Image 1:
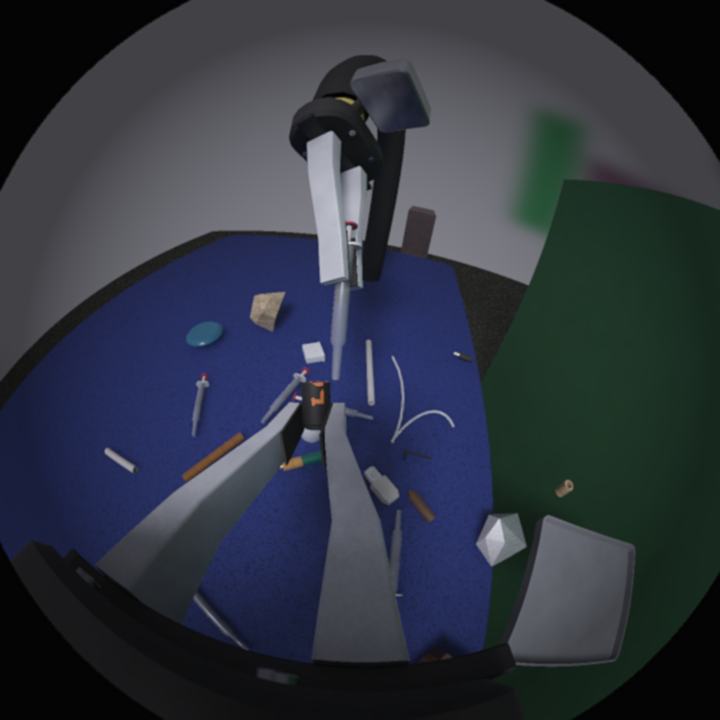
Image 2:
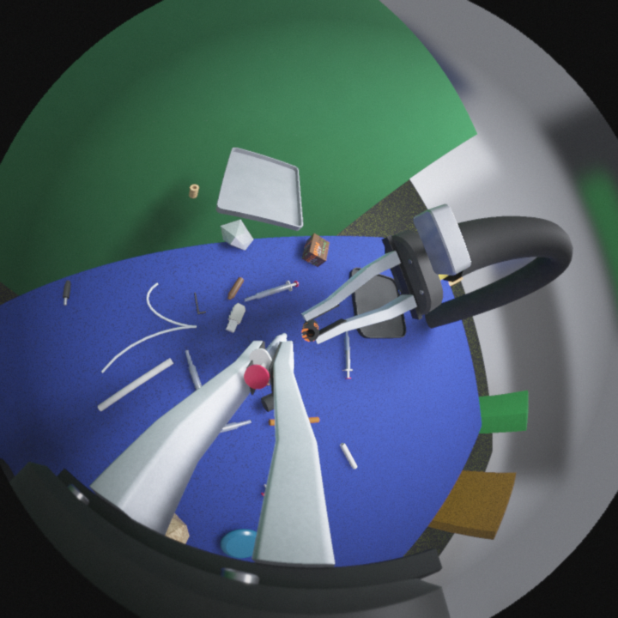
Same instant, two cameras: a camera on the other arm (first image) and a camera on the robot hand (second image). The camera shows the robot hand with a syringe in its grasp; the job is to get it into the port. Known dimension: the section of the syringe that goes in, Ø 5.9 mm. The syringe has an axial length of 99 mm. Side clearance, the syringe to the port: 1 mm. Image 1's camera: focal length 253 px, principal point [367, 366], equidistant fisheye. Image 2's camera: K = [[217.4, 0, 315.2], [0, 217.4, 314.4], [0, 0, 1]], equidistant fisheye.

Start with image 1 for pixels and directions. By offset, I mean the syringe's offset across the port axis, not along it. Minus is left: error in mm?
11.2 mm
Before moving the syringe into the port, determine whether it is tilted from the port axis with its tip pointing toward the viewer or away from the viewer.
away
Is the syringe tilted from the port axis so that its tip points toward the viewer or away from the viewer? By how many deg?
away, 4°
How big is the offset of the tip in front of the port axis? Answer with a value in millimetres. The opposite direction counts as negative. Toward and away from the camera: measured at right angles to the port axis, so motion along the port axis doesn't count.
-20.1
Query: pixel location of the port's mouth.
[315, 382]
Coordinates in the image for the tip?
[335, 379]
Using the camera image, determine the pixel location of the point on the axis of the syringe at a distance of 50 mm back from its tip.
[342, 296]
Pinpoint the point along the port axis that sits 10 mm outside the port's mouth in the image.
[315, 362]
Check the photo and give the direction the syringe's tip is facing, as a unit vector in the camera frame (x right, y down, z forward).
[-0.07, 1.00, 0.05]
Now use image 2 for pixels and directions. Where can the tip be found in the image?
[284, 335]
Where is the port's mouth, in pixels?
[310, 333]
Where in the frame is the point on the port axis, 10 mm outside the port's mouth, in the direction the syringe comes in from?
[310, 336]
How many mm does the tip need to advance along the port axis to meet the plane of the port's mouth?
0.4 mm
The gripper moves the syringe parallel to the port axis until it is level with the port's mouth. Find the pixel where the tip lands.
[284, 335]
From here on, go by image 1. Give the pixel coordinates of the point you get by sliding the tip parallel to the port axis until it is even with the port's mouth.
[335, 380]
